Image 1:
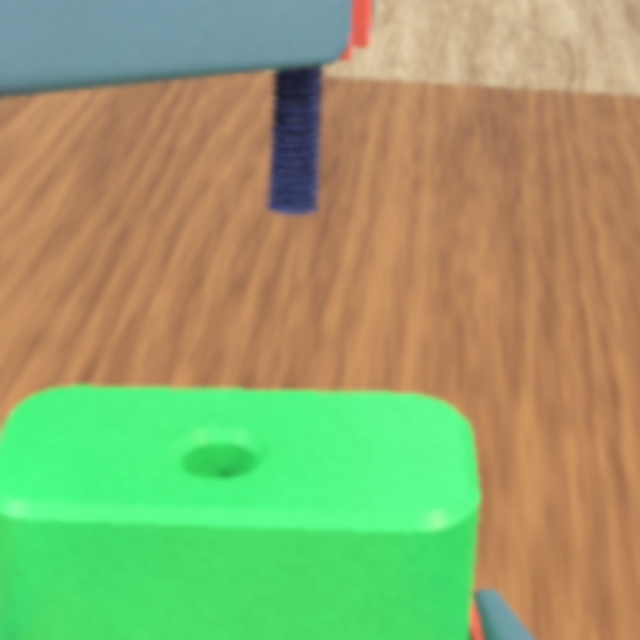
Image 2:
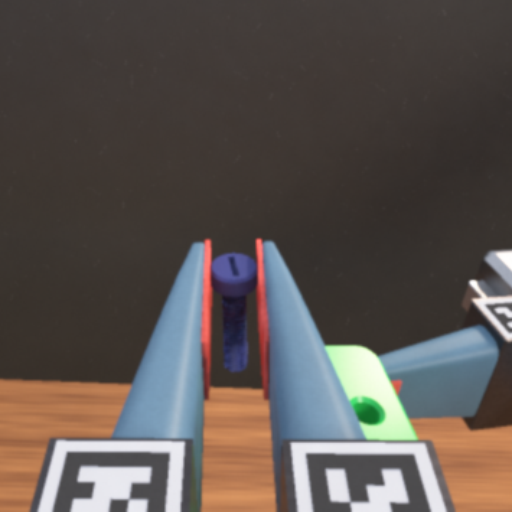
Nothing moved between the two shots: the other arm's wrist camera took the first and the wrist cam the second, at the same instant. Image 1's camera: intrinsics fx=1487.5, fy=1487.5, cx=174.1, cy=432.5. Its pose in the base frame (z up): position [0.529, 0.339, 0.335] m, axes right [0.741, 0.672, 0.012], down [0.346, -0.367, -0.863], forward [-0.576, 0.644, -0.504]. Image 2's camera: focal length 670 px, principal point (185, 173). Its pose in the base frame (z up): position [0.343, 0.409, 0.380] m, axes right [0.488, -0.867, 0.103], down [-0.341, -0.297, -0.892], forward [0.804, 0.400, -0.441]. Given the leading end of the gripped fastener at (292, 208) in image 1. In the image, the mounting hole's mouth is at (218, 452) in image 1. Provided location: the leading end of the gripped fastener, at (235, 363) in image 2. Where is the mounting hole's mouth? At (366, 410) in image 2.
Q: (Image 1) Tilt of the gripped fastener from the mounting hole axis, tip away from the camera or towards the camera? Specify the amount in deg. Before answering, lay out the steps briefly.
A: Tip at (292, 208)
10 mm back along its center line: (297, 102)
If it were straight, that would be at (292, 106)
The difference has a component of 5.3 px away from the camera
At about 3.39 px/mm, that's 5.3 / 3.39 = 1.6 mm
Its tail end leans asin(1.6 / 10) = 9° that way, so its tip points towards the camera
Final answer: Towards, 9 deg
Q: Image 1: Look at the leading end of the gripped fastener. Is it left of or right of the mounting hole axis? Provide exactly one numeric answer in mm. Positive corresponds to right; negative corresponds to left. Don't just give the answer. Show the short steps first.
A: Tip at (292, 208), mounting hole at (218, 452)
Gap along the axis ≈ 9.2 mm
Pushed straight in, it lands at (292, 296)
Its miss has a component of 74.4 px right
Scale that way ≈ 11.16 px/mm
Offset = 74.4 / 11.16 = 6.7 mm
Final answer: 6.7
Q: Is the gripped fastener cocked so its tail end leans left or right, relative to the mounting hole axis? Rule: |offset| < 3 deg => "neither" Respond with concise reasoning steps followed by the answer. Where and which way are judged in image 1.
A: Tip at (292, 208)
10 mm back along its center line: (297, 102)
If it were straight, that would be at (292, 106)
The difference has a component of 4.8 px right
At about 10.88 px/mm, that's 4.8 / 10.88 = 0.4 mm
Its tail end leans asin(0.4 / 10) = 2° that way, so its tip points left
Final answer: neither
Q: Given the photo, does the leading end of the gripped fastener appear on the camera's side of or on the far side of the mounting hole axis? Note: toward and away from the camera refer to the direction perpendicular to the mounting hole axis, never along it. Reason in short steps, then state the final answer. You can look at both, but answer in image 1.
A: Image 1: tip at (292, 208), mounting hole at (218, 452)
Image 2: tip at (235, 363), mounting hole at (366, 410)
Let g be the gap along the axis, d the offset away from image 1's camera, and s the offset to the right in image 1
s ≈ 6.7 mm
In image 1 it looks 22.9 mm out along the axis: 0.86 g + 0.51 d - 0.02 s = 22.9
In image 2 it looks -2.1 mm out along the axis: 0.72 g - 0.42 d + 0.56 s = -2.1
Solving: g = 9.2 mm, d = 29.7 mm
Final answer: Far side
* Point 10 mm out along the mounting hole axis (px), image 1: (216, 342)
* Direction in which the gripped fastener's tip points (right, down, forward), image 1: [-0.01, 0.93, 0.36]
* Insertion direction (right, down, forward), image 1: [0.04, 0.86, 0.50]
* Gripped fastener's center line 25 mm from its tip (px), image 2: (233, 267)
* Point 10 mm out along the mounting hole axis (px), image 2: (378, 377)
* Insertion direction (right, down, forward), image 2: [-0.11, 0.87, 0.48]
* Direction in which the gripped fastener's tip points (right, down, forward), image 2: [0.05, 0.88, 0.47]
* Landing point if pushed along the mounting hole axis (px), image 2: (229, 394)
